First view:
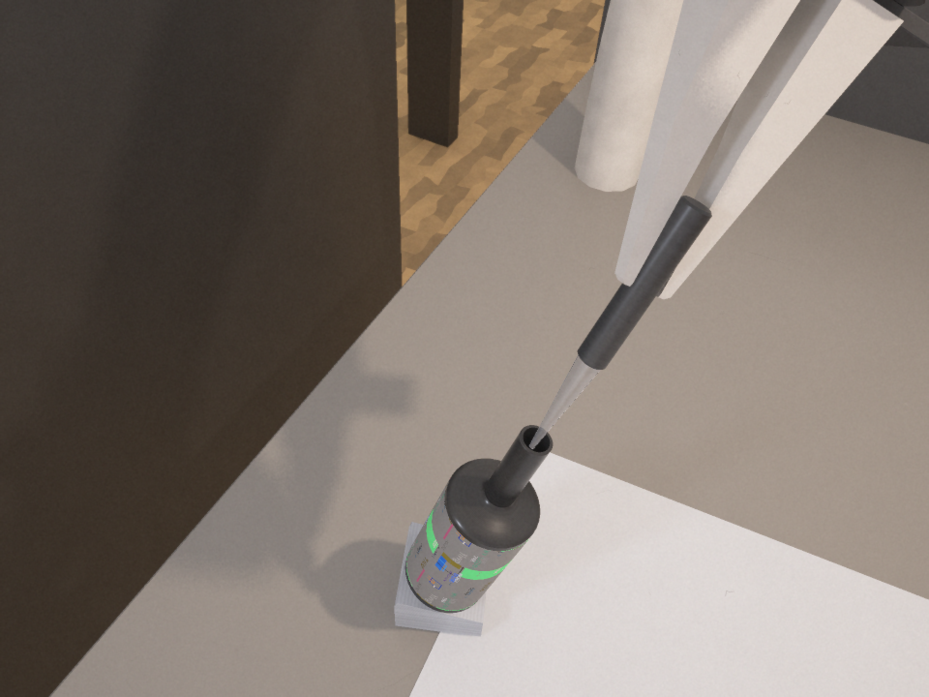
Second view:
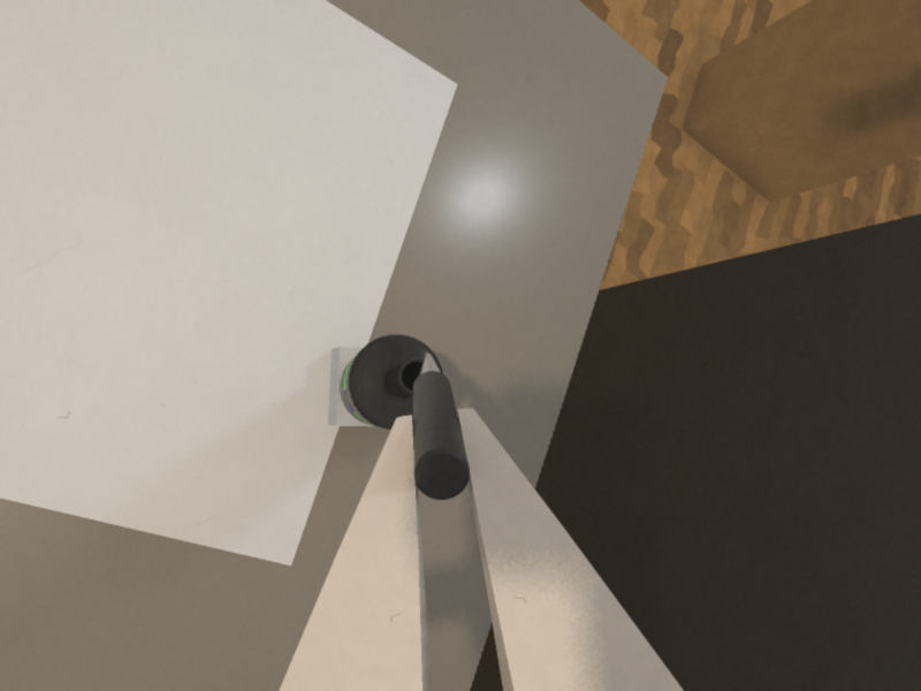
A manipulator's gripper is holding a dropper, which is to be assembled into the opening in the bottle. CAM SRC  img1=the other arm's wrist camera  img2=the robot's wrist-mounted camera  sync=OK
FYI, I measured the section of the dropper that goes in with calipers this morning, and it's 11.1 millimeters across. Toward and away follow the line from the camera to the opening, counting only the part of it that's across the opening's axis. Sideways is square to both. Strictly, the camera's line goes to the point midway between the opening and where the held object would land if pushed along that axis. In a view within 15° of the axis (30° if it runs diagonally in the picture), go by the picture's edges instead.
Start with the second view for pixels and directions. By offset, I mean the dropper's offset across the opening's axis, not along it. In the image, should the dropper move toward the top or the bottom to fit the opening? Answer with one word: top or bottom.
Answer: bottom

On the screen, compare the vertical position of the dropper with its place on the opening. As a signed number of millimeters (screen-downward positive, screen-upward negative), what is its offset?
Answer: -8.4 mm

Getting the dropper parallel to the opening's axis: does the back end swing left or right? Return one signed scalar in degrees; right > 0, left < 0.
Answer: 9

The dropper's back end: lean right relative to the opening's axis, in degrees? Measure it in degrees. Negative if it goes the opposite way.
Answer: -9

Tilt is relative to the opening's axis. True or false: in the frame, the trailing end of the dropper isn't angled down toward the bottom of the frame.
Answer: False

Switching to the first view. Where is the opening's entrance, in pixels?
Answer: (536,439)

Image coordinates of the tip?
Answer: (531,447)

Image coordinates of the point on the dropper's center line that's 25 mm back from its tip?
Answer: (560,404)

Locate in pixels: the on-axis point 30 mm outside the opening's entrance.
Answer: (562,402)

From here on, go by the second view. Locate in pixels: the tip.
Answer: (428,356)

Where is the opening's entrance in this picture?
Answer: (416,376)

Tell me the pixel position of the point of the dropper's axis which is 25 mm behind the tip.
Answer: (429,371)

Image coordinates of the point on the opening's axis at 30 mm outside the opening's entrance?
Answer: (429,372)

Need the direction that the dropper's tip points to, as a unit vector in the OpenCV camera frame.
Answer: [-0.08, -0.21, 0.97]

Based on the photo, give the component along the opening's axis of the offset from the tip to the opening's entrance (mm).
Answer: 5.2

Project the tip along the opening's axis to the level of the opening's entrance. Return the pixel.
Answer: (425,357)

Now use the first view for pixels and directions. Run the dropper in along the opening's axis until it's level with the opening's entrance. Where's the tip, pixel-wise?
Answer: (527,453)

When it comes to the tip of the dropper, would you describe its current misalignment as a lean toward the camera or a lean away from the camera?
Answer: Toward

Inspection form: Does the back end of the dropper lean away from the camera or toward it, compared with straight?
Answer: The back end leans 20° away from the camera.
